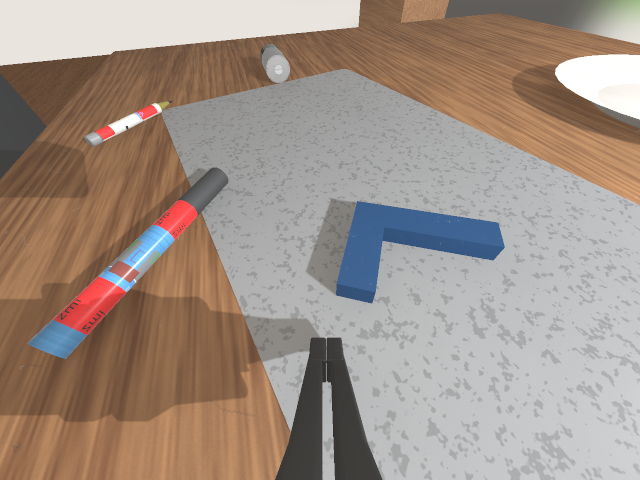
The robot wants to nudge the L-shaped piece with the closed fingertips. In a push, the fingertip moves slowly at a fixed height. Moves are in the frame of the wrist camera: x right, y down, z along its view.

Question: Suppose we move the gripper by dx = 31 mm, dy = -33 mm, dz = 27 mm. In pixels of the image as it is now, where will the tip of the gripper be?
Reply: (379, 268)

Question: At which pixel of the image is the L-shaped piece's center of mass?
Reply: (402, 238)

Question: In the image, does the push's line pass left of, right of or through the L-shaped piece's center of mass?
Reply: Through it

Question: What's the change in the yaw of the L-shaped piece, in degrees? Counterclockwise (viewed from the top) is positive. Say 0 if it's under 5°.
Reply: 0
